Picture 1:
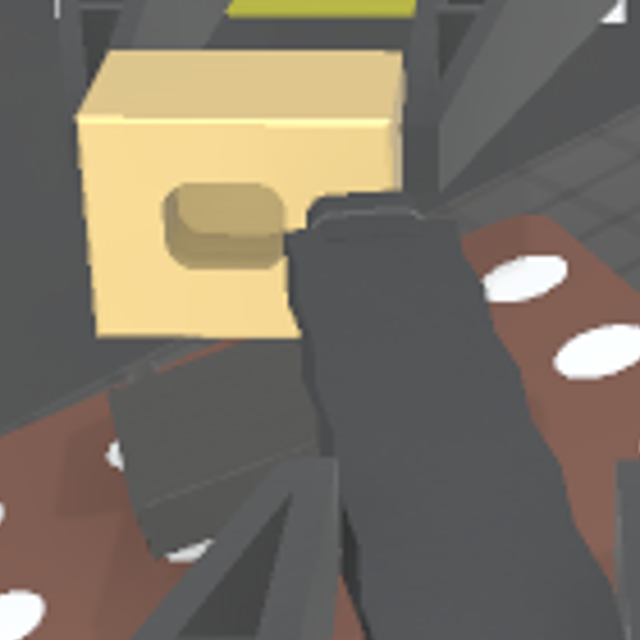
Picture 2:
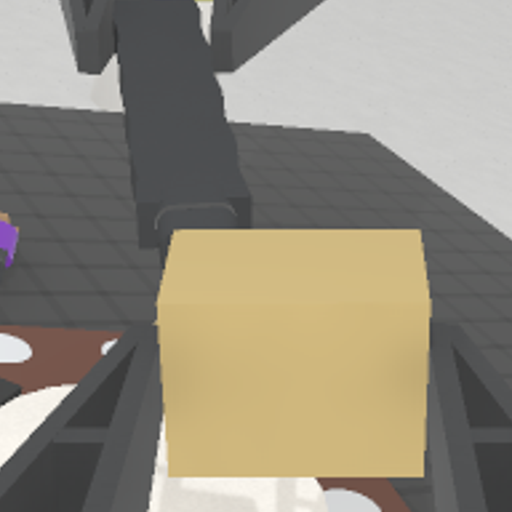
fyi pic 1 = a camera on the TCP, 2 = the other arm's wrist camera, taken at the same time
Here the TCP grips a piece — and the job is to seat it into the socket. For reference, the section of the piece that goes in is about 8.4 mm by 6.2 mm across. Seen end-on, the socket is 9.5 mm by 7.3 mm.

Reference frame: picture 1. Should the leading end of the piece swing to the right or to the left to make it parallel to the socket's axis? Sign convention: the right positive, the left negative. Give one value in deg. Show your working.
Leading end at [362, 230]
50 mm back along its center line: [449, 515]
If it were straight, that would be at [298, 579]
The difference has a component of 128.2 px to the right
At about 17.93 px/mm, that's 128.2 / 17.93 = 7.2 mm
Its back end leans asin(7.2 / 50) = 8° that way, so its leading end points to the left
Answer: 8
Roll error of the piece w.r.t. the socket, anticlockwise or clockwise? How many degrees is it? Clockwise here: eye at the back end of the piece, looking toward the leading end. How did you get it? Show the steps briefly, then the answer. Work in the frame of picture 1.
Across its leading end, its midline runs from [308, 234] to [415, 226]
Matched to the socket, that would run from [308, 233] to [415, 227]
So it's rolled about 1° anticlockwise
Answer: Anticlockwise, 1 degree
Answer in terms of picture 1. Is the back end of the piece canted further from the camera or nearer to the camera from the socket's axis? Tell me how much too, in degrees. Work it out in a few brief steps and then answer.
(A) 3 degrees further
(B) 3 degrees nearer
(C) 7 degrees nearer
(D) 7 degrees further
Leading end at [362, 230]
50 mm back along its center line: [449, 515]
If it were straight, that would be at [298, 579]
The difference has a component of 90.5 px nearer to the camera
At about 15.48 px/mm, that's 90.5 / 15.48 = 5.8 mm
Its back end leans asin(5.8 / 50) = 7° that way, so its leading end points further from the camera
Answer: C
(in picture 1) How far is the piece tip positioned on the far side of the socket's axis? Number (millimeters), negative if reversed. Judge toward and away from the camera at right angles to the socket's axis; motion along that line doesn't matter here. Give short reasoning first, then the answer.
Picture 1: leading end at [362, 230], socket at [225, 227]
Picture 2: leading end at [201, 255], socket at [308, 308]
Let g be the gap along the axis, d the offset away from picture 1's camera, and s the offset to the right in picture 1
s ≈ 10.1 mm
In picture 1 it looks -2.9 mm out along the axis: 0.41 g + 0.91 d - 0.06 s = -2.9
In picture 2 it looks 5.2 mm out along the axis: 0.46 g - 0.85 d - 0.26 s = 5.2
Solving: g = 6.7 mm, d = -5.6 mm
Answer: -5.6
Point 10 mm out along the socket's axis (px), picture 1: [208, 279]
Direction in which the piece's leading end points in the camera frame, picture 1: [-0.15, -0.42, 0.90]
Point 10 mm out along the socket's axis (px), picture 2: [310, 264]
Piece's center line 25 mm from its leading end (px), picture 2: [181, 152]
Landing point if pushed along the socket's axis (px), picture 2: [196, 284]
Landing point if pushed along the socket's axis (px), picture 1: [368, 195]
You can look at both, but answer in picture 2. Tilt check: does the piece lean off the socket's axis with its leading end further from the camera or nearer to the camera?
Further
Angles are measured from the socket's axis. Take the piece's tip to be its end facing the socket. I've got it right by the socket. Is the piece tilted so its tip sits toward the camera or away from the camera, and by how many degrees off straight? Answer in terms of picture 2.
Tip away from the camera, 3°
